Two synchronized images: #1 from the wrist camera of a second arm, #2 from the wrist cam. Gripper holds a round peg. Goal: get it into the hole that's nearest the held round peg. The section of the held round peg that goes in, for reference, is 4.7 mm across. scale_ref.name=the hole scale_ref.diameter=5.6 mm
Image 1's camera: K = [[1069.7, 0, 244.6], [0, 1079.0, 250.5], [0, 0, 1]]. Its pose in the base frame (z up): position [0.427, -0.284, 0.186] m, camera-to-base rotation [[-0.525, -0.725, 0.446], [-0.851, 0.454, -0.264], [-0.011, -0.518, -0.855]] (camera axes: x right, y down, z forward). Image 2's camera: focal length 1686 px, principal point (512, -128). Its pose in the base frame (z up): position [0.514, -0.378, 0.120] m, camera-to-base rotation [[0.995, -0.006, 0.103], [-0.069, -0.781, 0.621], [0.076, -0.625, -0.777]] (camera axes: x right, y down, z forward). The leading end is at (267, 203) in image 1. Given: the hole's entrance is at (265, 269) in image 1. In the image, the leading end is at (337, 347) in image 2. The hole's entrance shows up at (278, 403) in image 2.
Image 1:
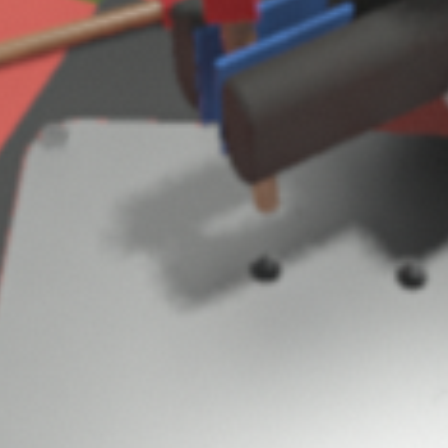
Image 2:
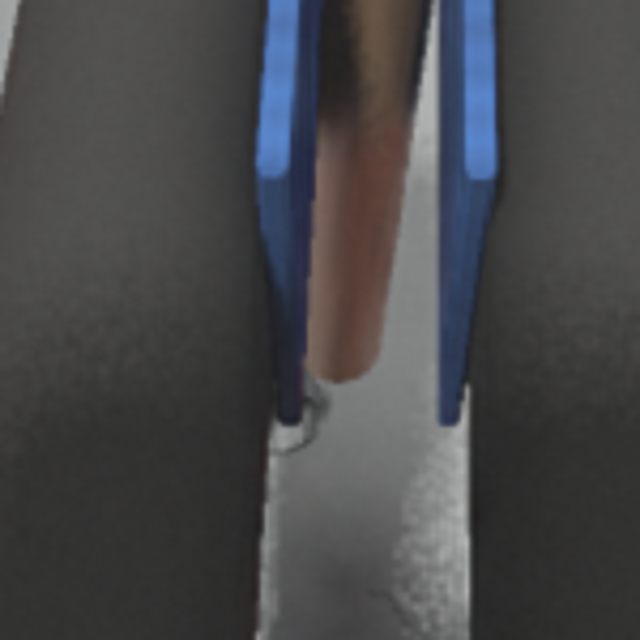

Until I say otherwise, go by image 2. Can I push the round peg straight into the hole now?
No. Tilt the round peg's rear end 4° left and 5° towards the camera, pivoting on its leading end. Shift the round peg 3.6 mm left and 2.8 mm away from the camera. Then push it straight in.
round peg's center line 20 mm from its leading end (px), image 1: (255, 132)
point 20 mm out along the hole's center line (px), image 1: (266, 208)
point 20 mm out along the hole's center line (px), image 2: (266, 258)
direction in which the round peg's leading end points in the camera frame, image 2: [-0.13, 0.69, 0.72]
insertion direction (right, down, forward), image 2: [-0.08, 0.63, 0.78]
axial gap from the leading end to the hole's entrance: 14.5 mm
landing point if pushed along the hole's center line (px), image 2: (338, 443)
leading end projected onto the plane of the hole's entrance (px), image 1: (266, 247)
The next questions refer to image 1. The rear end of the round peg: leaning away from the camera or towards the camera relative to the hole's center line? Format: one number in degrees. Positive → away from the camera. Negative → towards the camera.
0
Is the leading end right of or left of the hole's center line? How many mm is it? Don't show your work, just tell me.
0.2 mm right
